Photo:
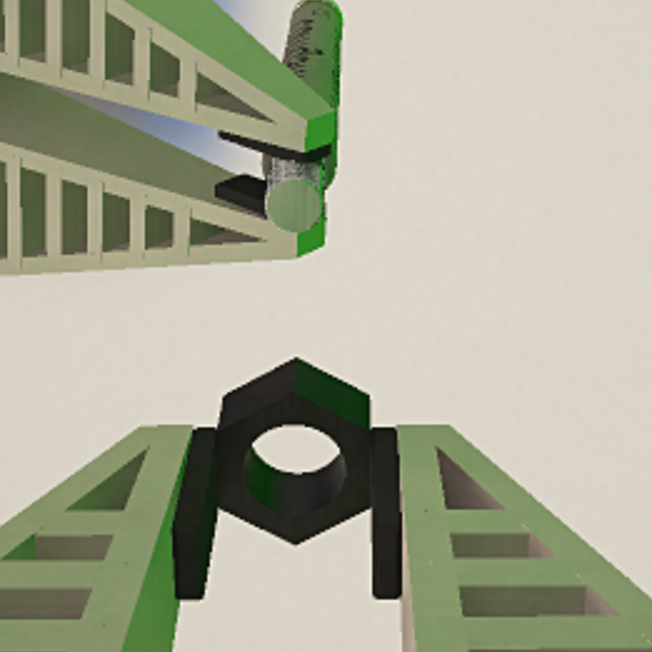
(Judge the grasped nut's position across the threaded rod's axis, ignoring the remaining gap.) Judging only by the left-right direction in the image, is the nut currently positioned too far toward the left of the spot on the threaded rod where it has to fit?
No
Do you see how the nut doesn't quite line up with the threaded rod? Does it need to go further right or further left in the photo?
It needs to go further left.
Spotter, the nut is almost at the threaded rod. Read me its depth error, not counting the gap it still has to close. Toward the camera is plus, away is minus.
+1 mm
